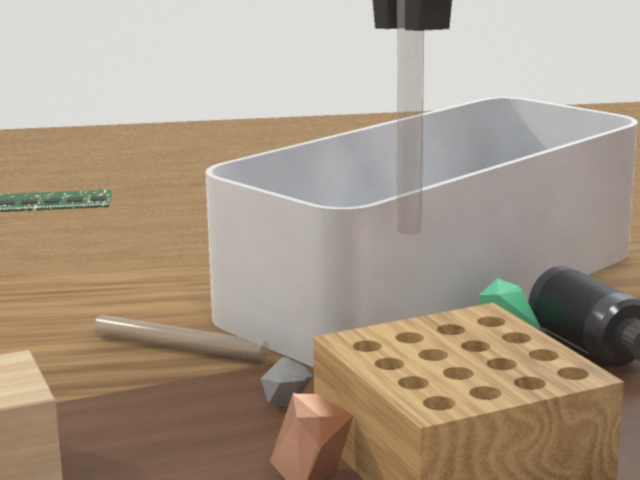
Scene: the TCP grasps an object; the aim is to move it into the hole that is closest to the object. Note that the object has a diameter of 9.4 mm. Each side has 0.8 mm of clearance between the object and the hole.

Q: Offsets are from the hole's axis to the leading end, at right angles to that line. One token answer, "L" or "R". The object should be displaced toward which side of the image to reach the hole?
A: R
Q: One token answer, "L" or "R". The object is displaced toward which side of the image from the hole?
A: L
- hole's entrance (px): (409, 337)
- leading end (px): (408, 230)
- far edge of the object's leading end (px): (409, 227)
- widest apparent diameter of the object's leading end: 23 px
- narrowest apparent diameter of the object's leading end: 7 px
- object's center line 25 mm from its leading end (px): (409, 164)
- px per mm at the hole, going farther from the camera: 1.0
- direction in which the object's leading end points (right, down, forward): [0.01, 0.95, 0.32]
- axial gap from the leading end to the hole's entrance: 42.4 mm
